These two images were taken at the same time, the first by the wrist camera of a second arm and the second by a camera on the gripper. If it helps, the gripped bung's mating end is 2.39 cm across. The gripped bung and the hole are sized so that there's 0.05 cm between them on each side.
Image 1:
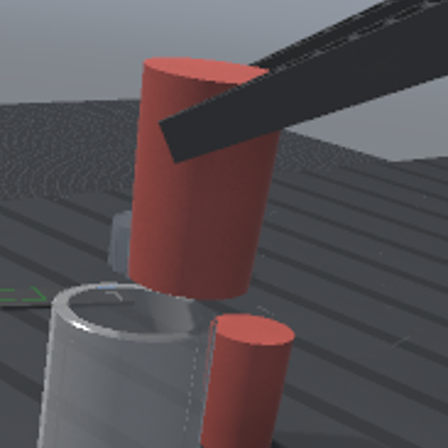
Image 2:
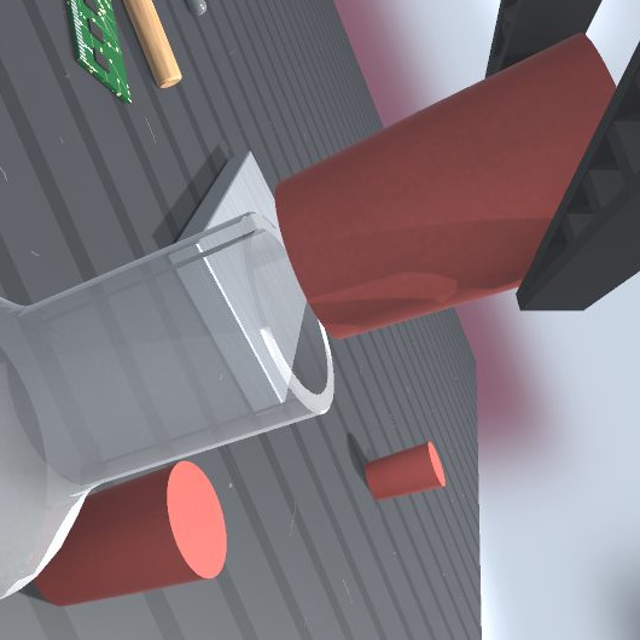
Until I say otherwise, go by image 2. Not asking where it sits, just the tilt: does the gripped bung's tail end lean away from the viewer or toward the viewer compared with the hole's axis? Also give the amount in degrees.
0 degrees
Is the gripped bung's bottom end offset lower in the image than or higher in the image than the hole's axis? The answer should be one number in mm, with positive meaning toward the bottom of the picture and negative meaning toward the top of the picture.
-5
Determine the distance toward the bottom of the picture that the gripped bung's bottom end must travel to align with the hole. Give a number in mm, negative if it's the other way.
+5
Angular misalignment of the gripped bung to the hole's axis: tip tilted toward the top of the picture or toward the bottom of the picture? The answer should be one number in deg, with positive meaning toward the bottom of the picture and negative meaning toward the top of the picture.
0
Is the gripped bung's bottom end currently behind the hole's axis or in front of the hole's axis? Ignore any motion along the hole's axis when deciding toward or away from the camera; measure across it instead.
In front
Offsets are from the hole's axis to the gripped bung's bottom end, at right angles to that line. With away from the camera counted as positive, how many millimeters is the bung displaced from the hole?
-7 mm
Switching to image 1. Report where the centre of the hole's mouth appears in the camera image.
(135, 309)
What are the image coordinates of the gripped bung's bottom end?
(188, 279)
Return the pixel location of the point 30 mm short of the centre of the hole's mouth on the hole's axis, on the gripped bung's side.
(155, 148)
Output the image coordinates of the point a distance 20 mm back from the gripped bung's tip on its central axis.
(203, 171)
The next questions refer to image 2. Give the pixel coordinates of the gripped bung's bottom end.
(312, 259)
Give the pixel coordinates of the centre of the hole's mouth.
(291, 310)
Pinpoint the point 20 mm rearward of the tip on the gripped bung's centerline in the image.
(463, 200)
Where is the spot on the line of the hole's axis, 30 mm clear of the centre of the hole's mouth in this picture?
(504, 231)
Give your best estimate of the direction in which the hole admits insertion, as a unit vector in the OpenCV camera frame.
[-0.87, 0.33, 0.36]
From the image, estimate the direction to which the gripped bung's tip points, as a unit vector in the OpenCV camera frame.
[-0.87, 0.33, 0.36]
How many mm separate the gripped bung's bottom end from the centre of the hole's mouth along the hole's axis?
7 mm
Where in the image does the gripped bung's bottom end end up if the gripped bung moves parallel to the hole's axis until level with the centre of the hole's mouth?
(264, 278)
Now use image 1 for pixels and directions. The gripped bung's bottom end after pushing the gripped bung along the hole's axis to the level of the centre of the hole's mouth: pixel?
(183, 315)
